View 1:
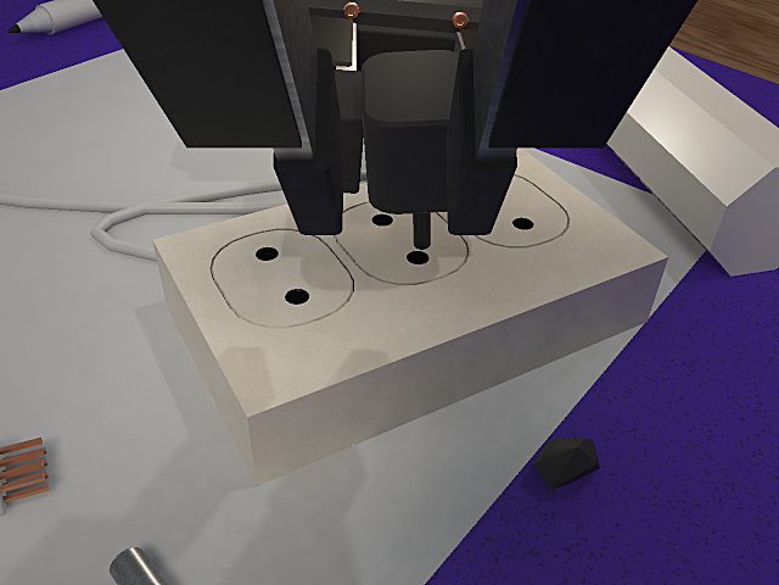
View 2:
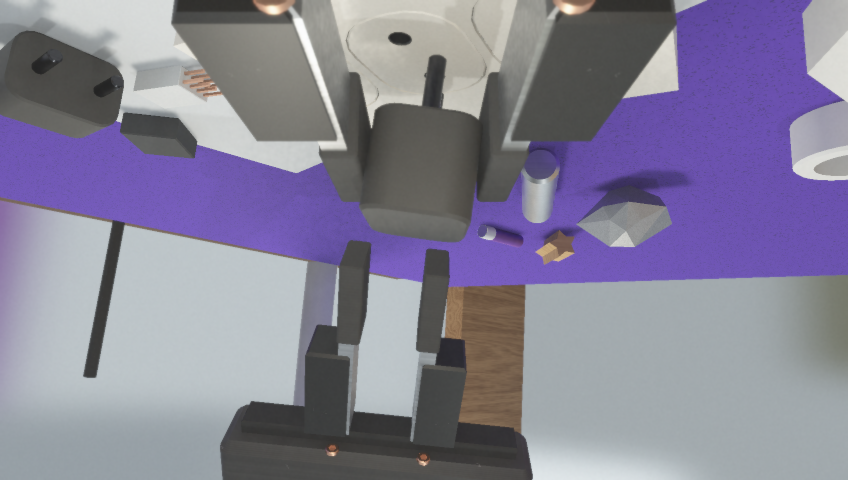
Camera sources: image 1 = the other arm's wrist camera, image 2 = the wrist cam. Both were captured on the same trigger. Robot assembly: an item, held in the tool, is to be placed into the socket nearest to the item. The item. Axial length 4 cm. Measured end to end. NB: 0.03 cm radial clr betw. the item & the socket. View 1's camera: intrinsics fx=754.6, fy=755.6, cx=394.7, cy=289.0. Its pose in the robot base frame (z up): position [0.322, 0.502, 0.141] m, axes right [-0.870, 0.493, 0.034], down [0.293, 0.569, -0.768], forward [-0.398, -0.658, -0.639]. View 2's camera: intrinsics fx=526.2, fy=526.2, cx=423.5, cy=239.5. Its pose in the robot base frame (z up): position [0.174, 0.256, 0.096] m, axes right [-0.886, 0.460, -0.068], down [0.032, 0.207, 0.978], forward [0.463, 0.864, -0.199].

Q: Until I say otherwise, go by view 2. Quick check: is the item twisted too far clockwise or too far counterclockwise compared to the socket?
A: clockwise
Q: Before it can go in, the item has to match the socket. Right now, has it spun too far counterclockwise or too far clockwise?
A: clockwise
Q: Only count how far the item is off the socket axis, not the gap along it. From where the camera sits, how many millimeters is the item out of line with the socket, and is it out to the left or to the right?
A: 5.1 mm, to the right
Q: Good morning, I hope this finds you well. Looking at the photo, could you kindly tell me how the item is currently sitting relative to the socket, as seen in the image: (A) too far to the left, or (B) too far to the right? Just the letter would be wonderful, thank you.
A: B
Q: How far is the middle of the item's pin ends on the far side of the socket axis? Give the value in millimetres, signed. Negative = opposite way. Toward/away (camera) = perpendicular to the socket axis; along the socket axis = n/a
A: -0.4
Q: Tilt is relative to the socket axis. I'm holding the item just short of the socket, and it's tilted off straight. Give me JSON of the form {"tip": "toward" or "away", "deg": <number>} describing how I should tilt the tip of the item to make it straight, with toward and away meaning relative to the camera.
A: {"tip": "away", "deg": 3}
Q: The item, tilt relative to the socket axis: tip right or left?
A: right
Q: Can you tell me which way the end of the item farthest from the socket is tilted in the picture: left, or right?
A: Left
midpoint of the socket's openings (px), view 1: (399, 238)
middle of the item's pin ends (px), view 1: (419, 222)
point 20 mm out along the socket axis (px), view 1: (402, 172)
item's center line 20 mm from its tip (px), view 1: (418, 157)
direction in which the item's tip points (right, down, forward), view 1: [0.04, 0.74, 0.67]
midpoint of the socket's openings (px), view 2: (418, 58)
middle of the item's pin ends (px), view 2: (437, 76)
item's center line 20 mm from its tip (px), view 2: (426, 150)
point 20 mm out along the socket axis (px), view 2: (412, 131)
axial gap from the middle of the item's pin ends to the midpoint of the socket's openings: 4.8 mm
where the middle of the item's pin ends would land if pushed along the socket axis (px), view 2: (438, 59)
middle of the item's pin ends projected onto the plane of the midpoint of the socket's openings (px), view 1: (418, 237)
